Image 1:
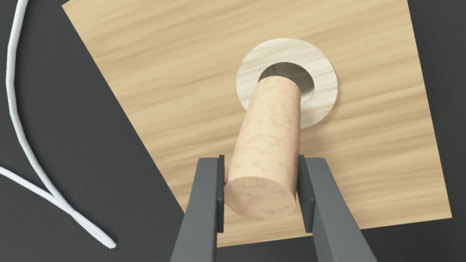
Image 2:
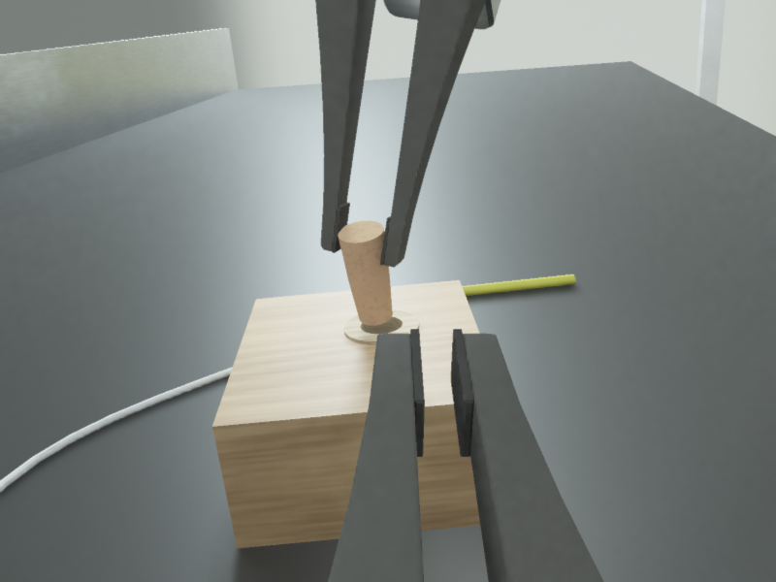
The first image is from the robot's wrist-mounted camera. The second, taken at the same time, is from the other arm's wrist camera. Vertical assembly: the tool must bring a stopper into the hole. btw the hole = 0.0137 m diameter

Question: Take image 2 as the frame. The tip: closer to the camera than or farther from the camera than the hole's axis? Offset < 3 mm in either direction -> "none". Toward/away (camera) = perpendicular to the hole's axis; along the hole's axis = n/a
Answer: none
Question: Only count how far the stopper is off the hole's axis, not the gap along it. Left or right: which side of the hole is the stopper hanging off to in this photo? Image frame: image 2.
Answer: left
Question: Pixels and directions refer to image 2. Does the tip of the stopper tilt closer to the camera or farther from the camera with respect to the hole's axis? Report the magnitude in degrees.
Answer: farther, 10.4°
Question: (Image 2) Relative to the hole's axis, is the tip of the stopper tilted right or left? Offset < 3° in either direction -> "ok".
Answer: right
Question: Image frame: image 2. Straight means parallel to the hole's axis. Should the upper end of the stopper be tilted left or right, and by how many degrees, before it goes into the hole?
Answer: Right, 3.7 degrees
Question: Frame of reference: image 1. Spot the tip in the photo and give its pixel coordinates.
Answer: (277, 94)
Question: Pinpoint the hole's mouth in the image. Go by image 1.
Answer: (285, 88)
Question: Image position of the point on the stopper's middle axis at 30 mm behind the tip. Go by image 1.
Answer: (258, 197)
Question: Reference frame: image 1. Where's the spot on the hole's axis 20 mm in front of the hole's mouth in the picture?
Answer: (275, 134)
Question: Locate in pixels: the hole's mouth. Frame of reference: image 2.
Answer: (381, 324)
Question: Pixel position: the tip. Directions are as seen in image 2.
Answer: (375, 315)
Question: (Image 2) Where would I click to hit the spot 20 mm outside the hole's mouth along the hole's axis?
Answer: (375, 266)
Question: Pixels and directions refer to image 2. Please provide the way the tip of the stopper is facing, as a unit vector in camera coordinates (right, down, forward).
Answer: [0.14, 0.84, 0.53]
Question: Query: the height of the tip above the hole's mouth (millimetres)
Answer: 3.2 mm
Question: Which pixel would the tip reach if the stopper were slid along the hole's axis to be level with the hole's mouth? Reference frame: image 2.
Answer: (376, 324)
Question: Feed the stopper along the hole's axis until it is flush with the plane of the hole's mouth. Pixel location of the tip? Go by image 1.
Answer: (279, 88)
